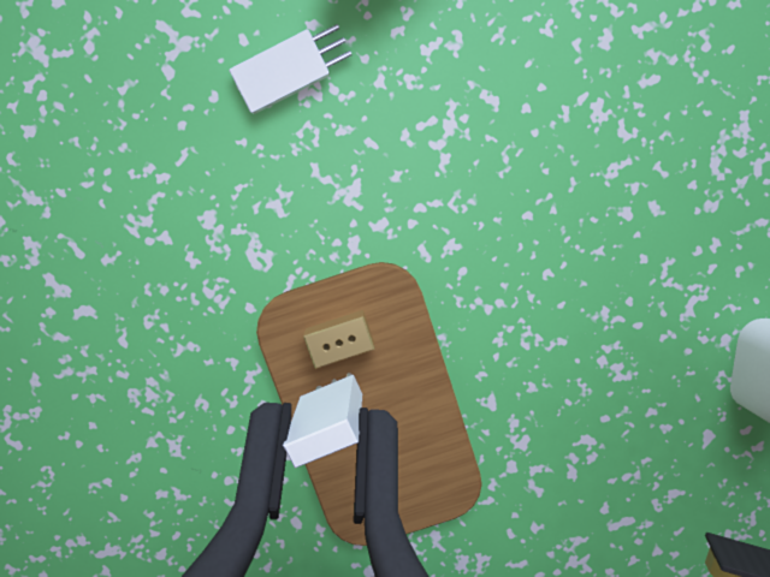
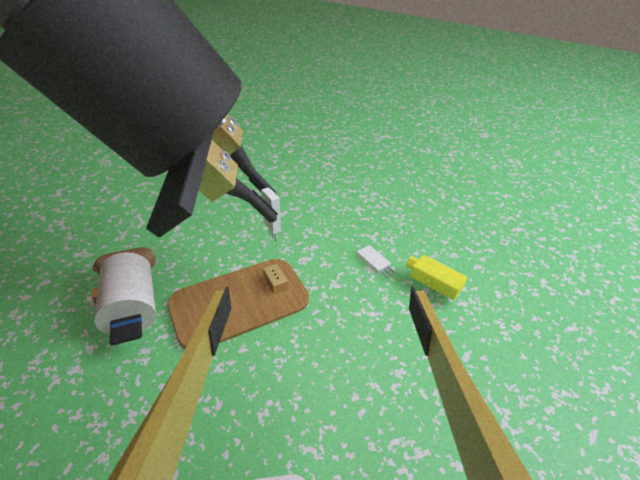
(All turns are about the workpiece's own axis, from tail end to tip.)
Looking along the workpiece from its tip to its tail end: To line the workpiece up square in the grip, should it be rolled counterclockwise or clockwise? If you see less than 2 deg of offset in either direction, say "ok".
counterclockwise

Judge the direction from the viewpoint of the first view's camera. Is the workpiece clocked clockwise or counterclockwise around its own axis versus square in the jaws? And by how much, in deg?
counterclockwise, 29 deg

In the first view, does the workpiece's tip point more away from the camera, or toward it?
away

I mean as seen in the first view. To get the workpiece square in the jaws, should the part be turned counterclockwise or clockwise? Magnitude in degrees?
clockwise, 29 deg

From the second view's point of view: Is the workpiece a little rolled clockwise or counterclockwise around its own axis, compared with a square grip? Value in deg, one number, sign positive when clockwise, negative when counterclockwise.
-29
